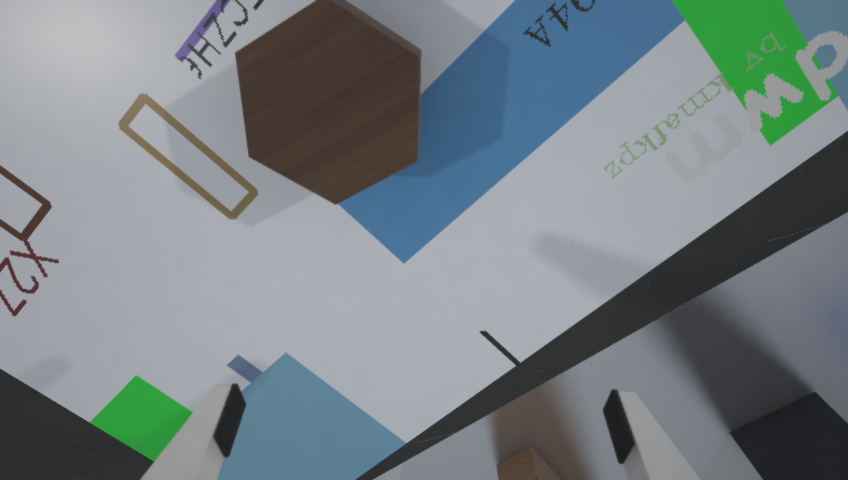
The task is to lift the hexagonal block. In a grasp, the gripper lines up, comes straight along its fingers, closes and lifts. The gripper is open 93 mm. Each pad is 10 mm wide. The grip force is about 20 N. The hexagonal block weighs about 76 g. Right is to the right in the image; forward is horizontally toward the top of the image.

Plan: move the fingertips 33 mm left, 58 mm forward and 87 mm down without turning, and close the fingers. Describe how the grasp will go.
It's held firmly, and lifts cleanly.

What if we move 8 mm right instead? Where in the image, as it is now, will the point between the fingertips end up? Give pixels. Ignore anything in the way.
[455, 396]

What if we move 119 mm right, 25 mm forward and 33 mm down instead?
[828, 252]

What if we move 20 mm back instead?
[424, 452]

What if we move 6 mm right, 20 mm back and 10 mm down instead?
[444, 426]
